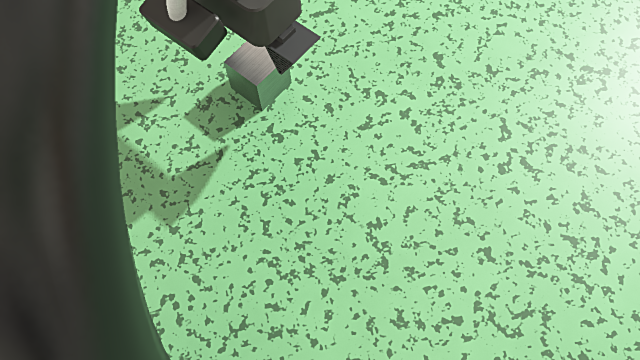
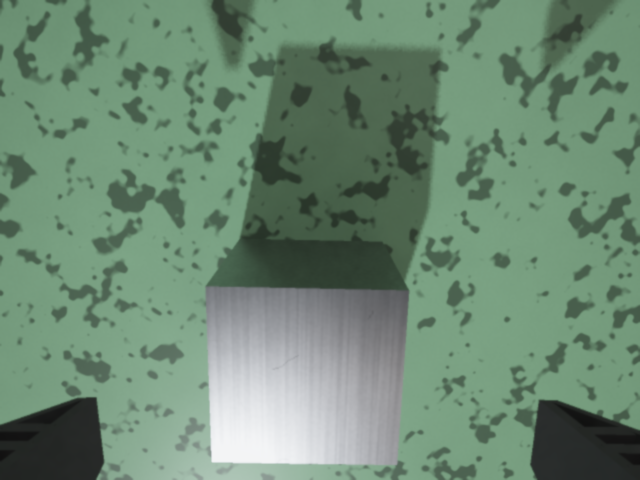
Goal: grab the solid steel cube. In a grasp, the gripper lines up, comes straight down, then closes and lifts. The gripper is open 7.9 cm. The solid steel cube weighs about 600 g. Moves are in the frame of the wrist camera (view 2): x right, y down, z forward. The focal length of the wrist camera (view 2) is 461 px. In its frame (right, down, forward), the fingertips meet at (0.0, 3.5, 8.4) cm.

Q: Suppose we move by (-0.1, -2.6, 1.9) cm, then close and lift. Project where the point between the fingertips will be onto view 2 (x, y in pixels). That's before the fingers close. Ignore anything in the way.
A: (312, 278)

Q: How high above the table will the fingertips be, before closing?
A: 3.6 cm

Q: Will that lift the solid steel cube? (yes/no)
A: yes
